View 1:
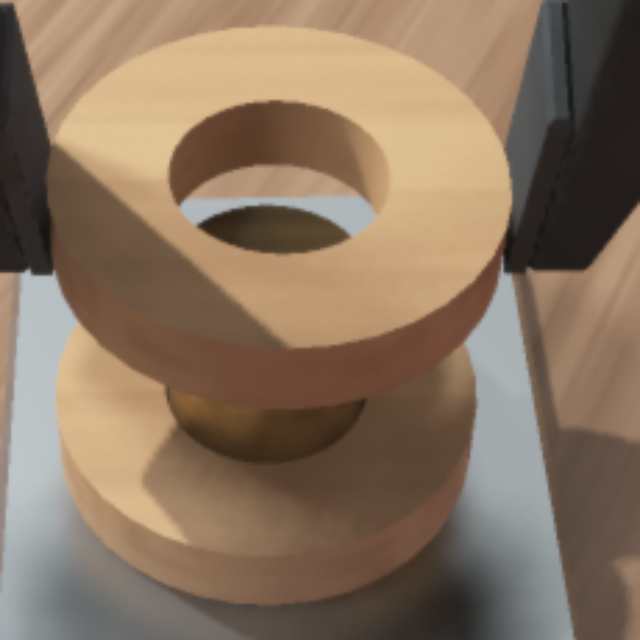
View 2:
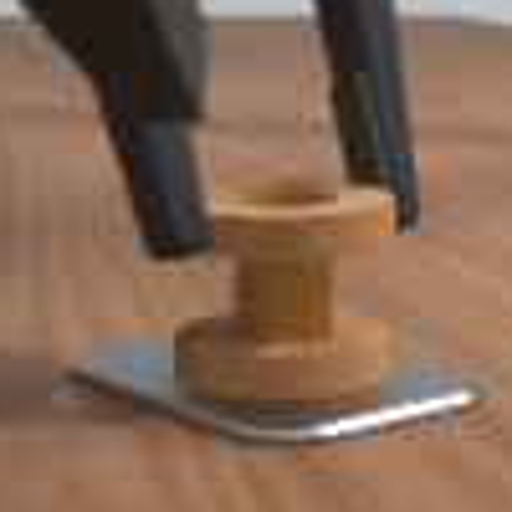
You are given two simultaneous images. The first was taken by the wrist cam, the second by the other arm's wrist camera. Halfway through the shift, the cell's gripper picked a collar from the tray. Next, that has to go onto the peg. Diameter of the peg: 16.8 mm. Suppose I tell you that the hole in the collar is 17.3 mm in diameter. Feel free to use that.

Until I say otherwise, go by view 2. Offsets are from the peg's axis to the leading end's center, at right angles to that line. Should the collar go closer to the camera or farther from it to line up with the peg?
Farther
